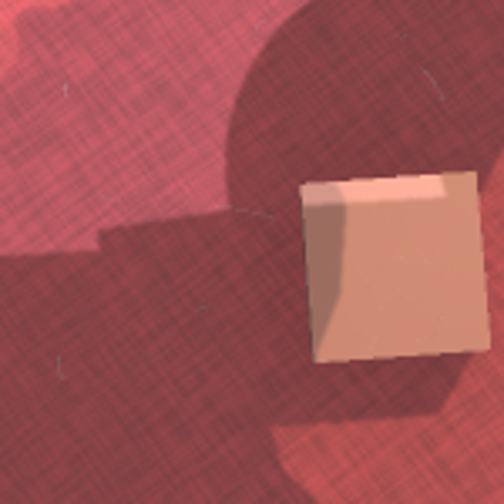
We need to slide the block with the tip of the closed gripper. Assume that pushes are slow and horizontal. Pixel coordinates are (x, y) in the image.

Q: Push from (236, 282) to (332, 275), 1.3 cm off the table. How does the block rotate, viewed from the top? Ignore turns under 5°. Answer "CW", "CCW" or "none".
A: none
